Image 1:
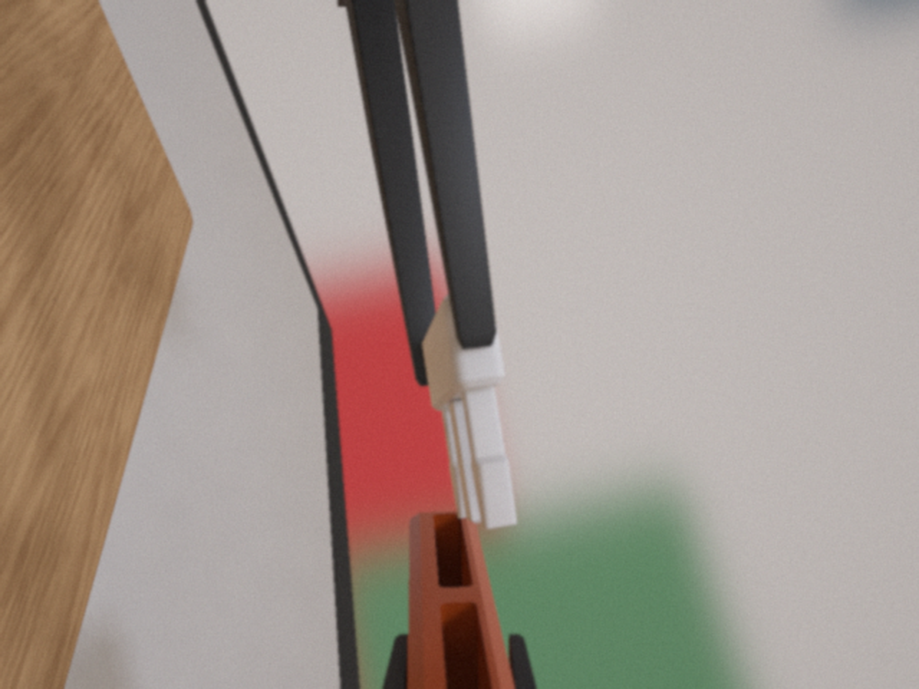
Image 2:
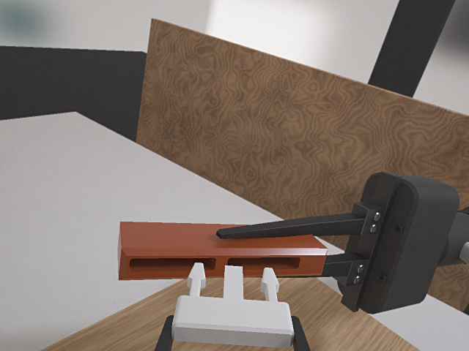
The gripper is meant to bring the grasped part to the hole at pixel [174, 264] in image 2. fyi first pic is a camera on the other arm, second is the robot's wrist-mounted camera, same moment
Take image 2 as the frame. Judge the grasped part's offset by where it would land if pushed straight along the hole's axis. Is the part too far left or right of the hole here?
right

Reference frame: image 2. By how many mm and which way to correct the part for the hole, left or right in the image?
22.0 mm left

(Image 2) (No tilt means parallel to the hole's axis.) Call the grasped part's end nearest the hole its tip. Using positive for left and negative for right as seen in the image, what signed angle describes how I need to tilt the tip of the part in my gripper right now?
18°

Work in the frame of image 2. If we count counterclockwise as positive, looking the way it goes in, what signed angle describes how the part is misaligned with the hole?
5°

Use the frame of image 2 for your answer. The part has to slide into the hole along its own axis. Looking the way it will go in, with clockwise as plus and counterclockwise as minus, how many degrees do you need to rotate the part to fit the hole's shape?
+5°

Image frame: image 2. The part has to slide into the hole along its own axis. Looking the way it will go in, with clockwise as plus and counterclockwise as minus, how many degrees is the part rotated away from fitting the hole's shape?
-5°

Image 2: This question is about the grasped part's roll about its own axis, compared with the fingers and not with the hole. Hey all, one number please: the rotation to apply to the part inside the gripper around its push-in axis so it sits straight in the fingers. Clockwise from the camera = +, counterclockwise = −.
-4°
